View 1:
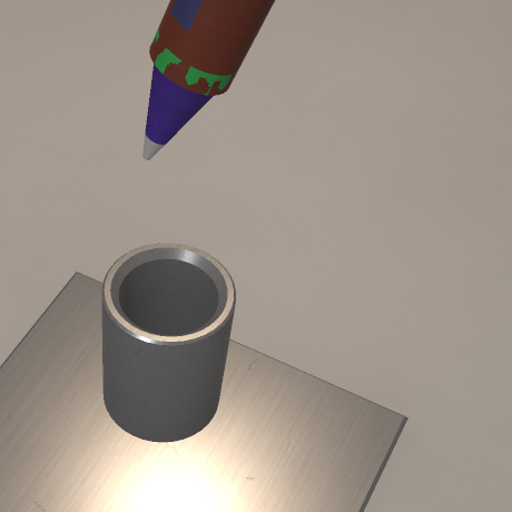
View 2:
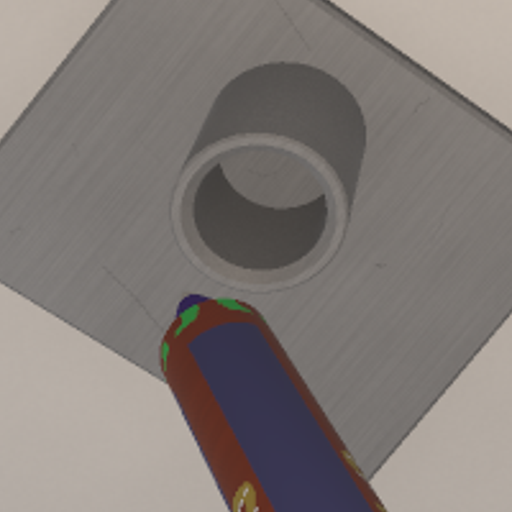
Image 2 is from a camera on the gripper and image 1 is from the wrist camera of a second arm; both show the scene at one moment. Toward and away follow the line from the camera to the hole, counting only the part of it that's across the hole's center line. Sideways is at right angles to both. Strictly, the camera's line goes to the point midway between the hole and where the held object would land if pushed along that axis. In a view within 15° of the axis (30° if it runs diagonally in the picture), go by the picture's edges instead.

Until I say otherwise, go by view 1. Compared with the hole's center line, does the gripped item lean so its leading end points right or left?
left
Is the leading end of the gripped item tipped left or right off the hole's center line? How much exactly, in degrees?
left, 20°
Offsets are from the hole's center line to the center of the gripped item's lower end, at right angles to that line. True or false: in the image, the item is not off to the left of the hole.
False
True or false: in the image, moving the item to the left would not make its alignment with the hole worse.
False
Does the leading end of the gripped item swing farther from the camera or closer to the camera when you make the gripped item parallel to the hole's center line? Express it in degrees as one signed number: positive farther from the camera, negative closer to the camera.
6
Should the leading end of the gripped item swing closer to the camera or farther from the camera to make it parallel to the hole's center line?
farther
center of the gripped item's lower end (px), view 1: [146, 157]
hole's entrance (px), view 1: [169, 290]
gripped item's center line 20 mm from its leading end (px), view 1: [211, 23]
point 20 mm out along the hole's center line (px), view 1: [176, 192]
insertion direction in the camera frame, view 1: [-0.03, 0.54, 0.84]
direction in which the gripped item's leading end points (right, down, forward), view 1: [-0.38, 0.57, 0.73]
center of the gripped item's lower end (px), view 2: [186, 295]
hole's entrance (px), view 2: [259, 215]
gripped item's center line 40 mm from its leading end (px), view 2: [282, 467]
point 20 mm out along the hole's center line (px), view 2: [234, 287]
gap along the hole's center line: 25.2 mm
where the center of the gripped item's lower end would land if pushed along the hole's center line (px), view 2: [223, 203]
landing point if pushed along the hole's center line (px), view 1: [141, 285]
